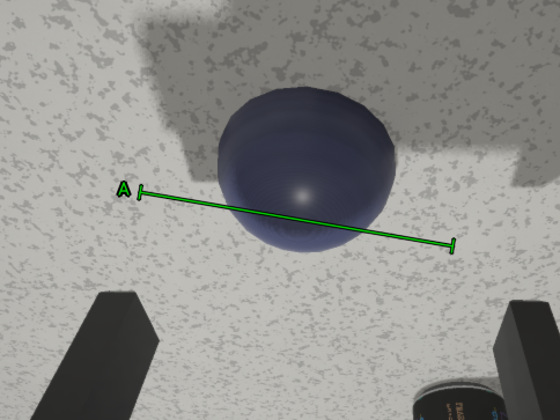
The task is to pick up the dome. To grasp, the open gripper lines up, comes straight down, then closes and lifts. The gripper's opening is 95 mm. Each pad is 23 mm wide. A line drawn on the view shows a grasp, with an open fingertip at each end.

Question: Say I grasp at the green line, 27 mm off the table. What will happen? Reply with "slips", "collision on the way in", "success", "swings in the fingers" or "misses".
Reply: slips
